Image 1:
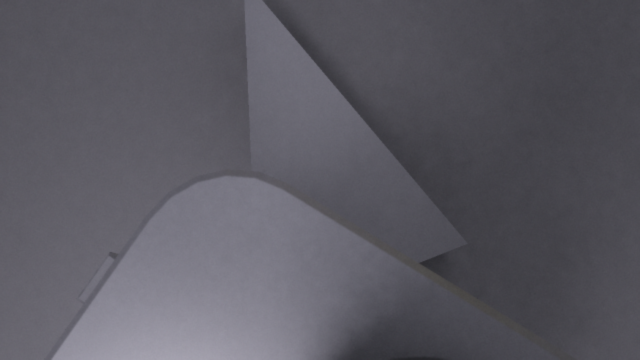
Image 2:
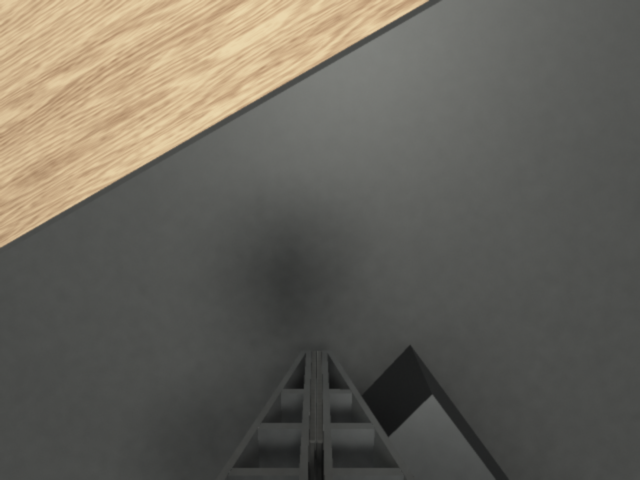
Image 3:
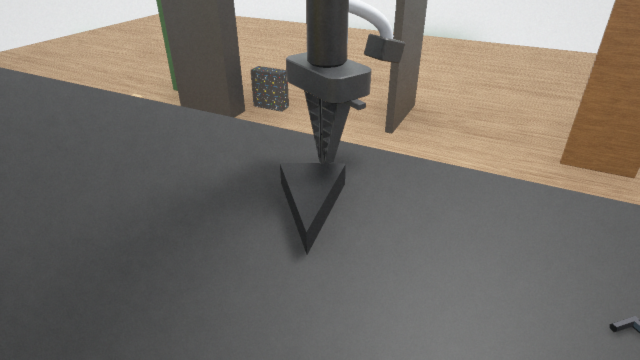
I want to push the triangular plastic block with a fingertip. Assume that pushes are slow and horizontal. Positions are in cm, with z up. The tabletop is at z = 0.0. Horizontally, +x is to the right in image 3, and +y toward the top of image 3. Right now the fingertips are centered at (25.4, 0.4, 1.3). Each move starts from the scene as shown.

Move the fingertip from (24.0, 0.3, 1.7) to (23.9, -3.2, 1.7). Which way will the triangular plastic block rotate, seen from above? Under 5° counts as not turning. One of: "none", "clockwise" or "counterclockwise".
none

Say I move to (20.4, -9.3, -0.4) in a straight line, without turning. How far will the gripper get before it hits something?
About 1.6 cm

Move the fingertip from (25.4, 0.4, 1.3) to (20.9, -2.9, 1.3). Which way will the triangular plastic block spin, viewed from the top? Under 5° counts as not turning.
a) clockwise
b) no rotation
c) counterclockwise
c

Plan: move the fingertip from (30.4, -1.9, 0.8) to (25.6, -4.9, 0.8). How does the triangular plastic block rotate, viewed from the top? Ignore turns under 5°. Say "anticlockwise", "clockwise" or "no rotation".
anticlockwise

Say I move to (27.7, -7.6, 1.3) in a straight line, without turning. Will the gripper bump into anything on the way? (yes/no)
yes

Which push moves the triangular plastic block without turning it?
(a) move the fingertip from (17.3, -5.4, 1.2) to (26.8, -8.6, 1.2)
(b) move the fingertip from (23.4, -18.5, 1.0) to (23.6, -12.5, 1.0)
(b)

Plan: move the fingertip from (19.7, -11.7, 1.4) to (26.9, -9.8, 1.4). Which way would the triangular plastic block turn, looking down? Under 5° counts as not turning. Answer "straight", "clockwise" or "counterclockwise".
counterclockwise

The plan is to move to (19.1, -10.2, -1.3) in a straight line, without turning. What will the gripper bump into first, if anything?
The triangular plastic block

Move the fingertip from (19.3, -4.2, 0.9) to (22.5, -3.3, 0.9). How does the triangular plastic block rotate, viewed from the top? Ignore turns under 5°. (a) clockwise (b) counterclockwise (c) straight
a

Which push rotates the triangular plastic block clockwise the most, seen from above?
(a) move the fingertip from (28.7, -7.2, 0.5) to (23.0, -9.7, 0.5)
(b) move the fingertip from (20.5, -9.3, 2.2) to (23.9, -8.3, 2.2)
(a)

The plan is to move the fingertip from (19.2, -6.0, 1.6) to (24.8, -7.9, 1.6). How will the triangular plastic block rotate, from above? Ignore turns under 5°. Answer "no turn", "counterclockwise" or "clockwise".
counterclockwise
